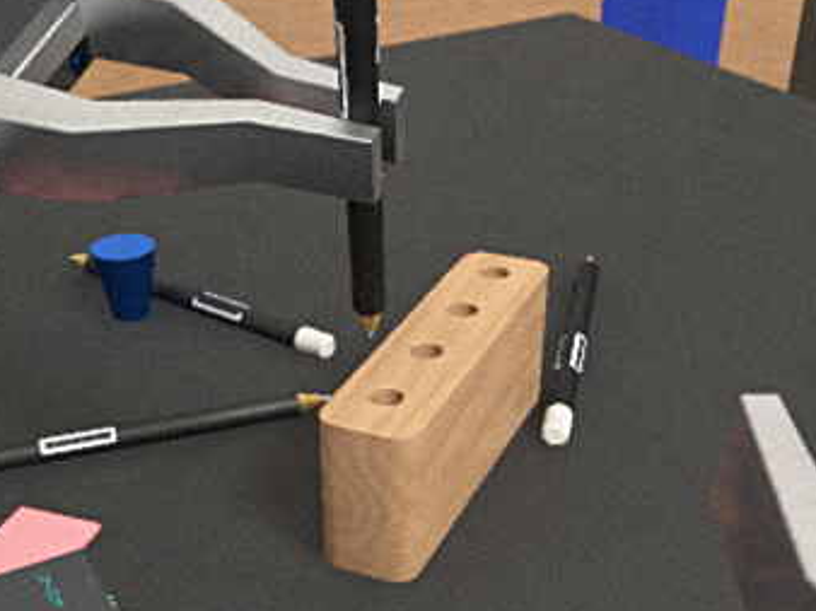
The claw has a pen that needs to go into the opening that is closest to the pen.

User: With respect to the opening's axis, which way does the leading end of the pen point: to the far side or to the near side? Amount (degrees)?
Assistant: 21 degrees to the far side
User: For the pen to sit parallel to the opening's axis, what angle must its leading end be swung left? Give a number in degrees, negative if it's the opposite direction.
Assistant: 1
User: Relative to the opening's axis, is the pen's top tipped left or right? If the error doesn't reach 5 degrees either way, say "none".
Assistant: none
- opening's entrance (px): (386, 396)
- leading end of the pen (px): (370, 335)
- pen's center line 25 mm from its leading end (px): (367, 254)
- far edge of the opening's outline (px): (386, 387)
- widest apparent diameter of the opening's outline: 35 px
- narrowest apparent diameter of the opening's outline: 18 px
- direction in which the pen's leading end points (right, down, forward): [0.06, 0.55, 0.83]
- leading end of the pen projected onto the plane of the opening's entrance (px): (371, 396)
